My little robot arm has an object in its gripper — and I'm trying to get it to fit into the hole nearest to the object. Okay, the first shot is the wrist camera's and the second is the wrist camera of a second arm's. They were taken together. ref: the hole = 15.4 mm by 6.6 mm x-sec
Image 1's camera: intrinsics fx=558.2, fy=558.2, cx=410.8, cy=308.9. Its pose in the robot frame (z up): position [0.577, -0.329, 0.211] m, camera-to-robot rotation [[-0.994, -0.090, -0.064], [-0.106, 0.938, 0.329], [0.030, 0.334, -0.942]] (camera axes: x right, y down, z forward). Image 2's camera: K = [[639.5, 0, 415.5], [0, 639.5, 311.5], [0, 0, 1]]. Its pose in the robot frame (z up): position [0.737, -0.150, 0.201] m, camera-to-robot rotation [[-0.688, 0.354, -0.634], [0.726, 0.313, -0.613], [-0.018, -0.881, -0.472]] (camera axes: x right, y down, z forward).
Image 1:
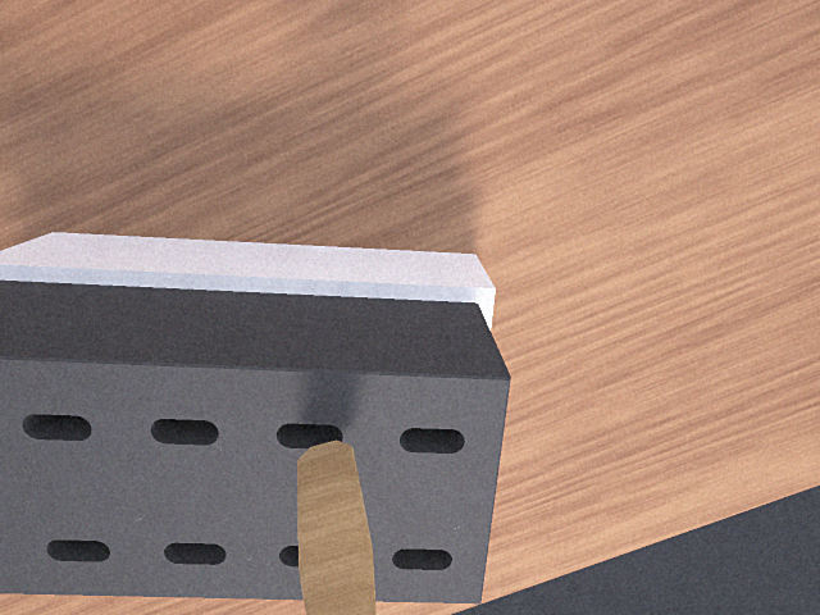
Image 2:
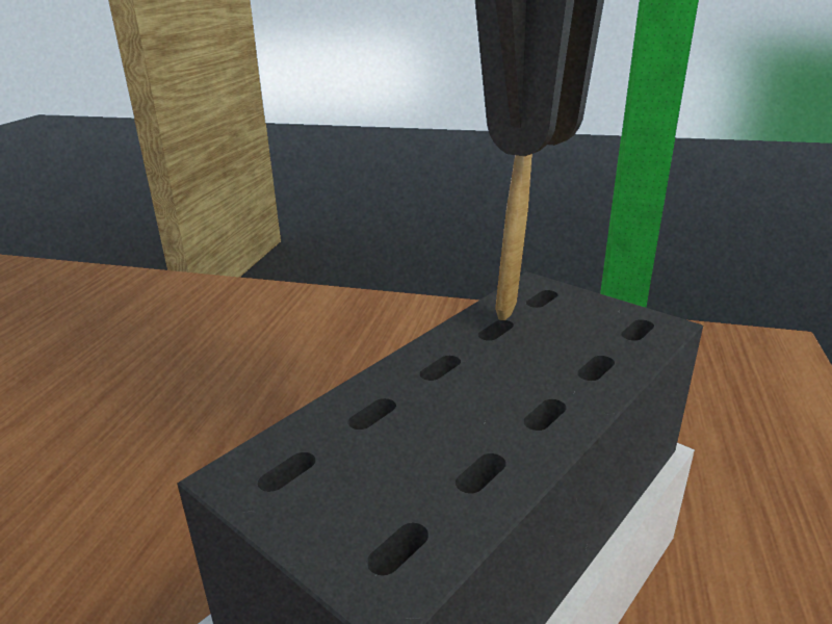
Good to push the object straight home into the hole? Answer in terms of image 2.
No. Swing the object's back end 3 degrees to the left and 9 degrees nearer to the camera, pivoting on its leading end. Turn it 14 degrees clockwise, as seen from its back end. Move the object 2.6 mm to the left and 2.9 mm nearer to the camera. Then push it straight in.
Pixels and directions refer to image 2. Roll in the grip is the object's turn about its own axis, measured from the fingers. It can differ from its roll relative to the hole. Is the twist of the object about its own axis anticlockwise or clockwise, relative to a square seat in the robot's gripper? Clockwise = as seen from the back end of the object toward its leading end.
anticlockwise
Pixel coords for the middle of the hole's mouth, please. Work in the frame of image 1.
(309, 436)
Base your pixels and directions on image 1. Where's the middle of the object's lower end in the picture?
(324, 448)
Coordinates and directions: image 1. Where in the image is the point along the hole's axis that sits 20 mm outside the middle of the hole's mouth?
(295, 491)
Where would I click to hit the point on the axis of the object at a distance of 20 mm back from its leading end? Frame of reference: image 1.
(330, 502)
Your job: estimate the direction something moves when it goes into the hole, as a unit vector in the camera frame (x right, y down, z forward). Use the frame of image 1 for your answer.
[-0.03, -0.33, 0.94]
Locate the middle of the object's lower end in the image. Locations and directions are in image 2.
(504, 316)
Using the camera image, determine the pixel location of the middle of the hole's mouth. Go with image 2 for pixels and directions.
(496, 329)
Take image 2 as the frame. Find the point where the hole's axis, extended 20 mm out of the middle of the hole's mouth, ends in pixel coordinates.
(498, 273)
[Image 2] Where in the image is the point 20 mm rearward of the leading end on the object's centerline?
(511, 257)
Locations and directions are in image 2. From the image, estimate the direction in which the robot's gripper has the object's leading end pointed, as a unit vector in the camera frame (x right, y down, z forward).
[-0.06, 0.94, 0.33]
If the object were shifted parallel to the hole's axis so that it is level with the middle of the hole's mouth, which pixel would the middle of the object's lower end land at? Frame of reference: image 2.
(504, 326)
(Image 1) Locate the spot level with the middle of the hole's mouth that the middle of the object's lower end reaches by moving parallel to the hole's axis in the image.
(326, 439)
